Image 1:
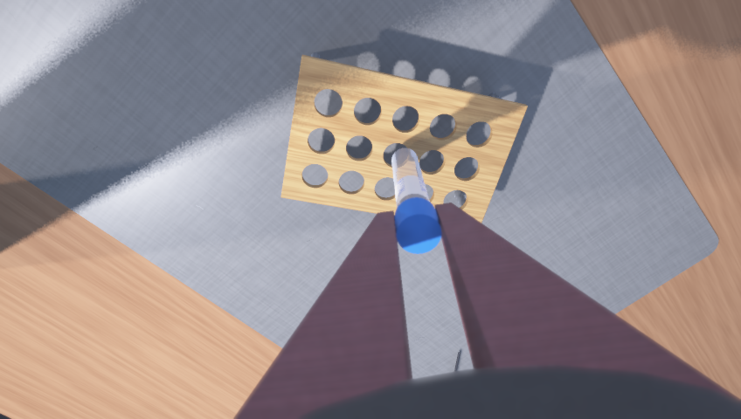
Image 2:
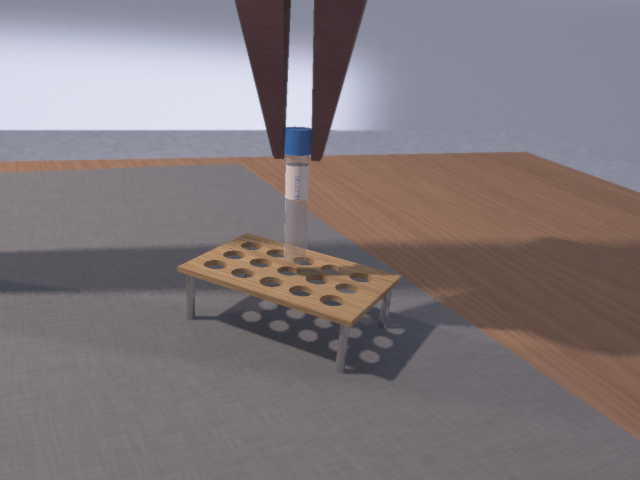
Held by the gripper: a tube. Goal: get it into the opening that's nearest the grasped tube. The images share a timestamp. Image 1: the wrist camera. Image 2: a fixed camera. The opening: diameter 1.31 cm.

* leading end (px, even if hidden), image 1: (404, 159)
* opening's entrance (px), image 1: (396, 155)
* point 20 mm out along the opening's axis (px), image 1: (401, 172)
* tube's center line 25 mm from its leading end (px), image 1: (408, 179)
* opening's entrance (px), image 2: (288, 271)
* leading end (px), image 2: (294, 261)
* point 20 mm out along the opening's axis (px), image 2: (291, 238)
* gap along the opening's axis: 6.7 mm
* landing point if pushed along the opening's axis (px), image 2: (294, 271)
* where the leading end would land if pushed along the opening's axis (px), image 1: (402, 154)
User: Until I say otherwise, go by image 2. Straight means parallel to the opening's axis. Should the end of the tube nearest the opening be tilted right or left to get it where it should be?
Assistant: left
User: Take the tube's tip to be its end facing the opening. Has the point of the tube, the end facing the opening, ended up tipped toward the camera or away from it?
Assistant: Toward the camera
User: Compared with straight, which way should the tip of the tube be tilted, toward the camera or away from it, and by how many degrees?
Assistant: Away from the camera, 3.9°
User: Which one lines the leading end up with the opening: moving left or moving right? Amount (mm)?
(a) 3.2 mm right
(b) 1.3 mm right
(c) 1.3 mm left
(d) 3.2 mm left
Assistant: d
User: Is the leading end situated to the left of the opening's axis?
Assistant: no
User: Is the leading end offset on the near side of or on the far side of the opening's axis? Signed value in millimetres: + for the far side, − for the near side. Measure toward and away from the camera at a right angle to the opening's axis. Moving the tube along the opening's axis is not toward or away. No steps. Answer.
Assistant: -0.4
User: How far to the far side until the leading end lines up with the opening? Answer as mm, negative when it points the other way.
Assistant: 0.4
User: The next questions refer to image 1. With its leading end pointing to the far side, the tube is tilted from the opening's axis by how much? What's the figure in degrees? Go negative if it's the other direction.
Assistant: 4.1
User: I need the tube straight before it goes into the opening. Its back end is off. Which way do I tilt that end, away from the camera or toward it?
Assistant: Away from the camera.
